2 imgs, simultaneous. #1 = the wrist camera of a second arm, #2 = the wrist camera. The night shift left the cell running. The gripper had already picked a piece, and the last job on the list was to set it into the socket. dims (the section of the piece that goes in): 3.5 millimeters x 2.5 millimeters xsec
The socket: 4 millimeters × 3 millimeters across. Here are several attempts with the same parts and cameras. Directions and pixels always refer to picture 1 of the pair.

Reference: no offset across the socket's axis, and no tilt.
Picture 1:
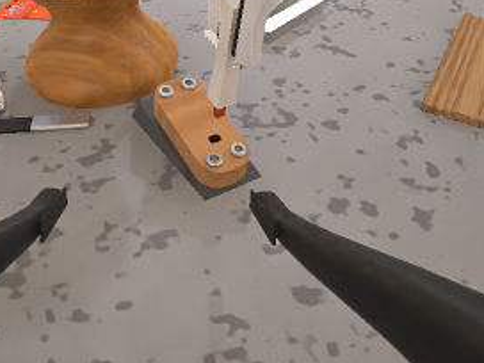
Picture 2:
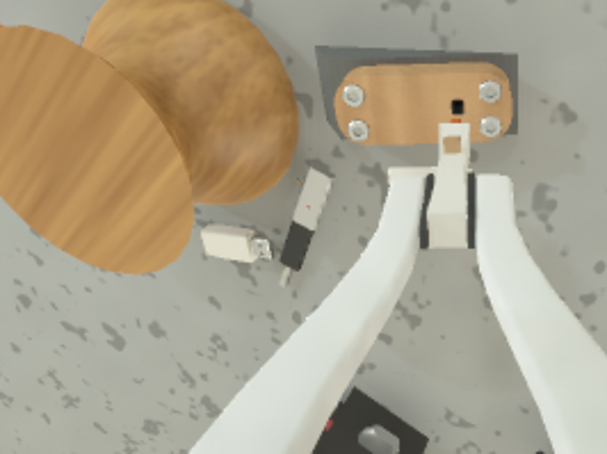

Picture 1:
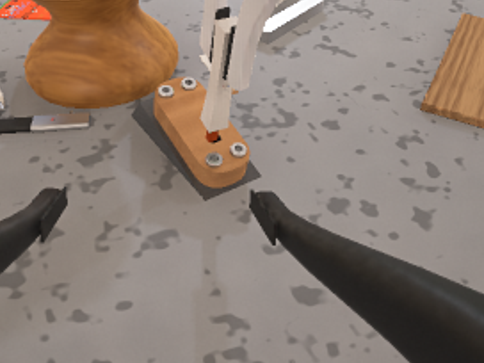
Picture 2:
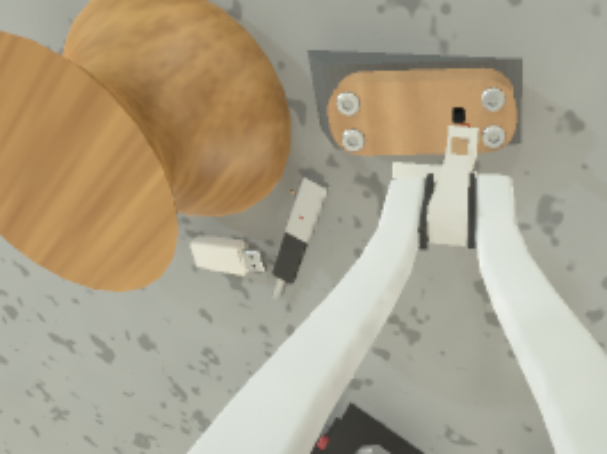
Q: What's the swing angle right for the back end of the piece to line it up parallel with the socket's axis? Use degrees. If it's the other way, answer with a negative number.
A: 0

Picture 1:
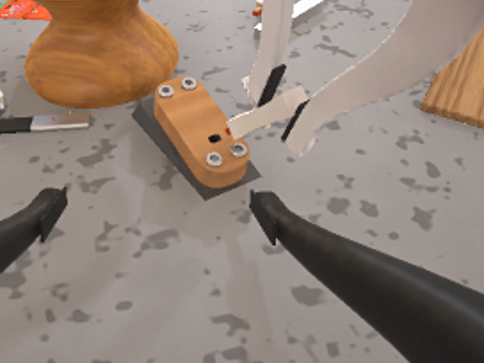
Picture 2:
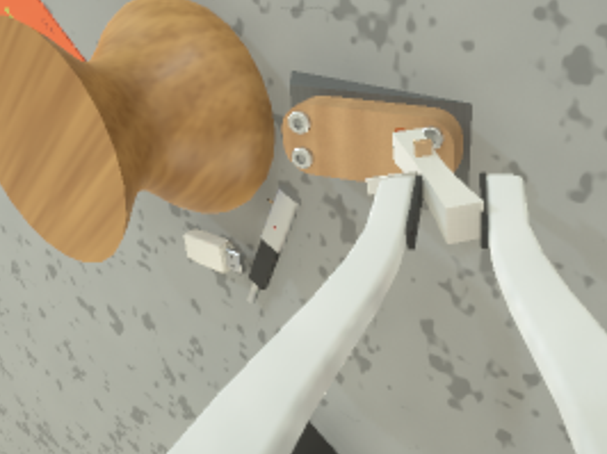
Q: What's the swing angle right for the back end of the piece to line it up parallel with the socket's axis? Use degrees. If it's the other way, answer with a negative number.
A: -20

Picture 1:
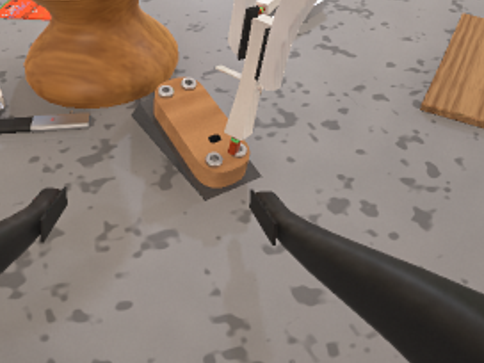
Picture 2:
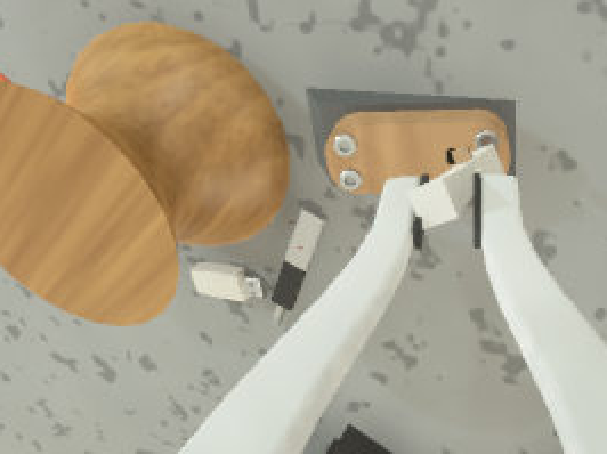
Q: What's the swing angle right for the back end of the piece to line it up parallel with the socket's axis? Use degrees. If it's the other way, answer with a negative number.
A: -3
